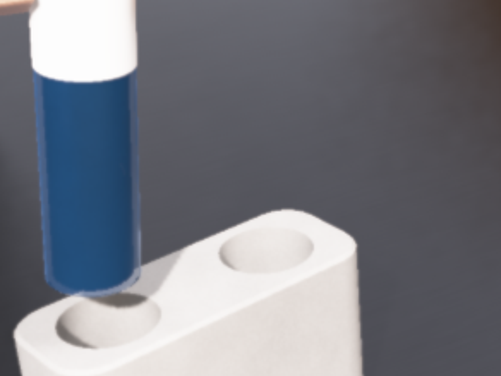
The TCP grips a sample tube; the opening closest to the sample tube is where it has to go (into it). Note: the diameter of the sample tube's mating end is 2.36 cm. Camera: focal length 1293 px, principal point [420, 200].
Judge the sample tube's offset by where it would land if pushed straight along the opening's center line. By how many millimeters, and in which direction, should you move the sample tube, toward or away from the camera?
1.3 mm toward the camera
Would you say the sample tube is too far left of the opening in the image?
Yes
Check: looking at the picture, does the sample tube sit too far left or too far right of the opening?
Too far left
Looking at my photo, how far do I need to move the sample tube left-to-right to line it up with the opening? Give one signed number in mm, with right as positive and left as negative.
+2.0 mm
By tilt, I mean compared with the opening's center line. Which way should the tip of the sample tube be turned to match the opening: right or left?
Right
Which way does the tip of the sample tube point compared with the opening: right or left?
Left
